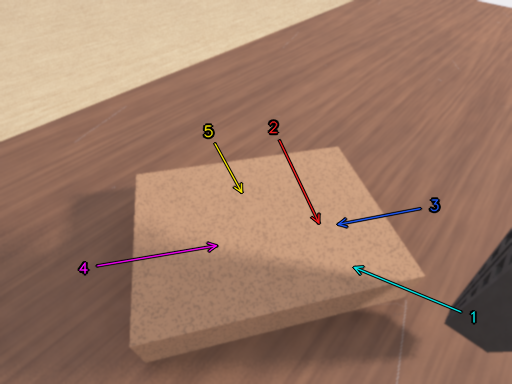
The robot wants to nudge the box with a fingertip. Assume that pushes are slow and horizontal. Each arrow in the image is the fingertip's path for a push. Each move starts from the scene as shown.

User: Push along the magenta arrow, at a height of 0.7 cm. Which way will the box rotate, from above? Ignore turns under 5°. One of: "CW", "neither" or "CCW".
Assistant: neither

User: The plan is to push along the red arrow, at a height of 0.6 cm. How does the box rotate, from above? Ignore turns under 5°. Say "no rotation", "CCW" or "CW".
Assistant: CW
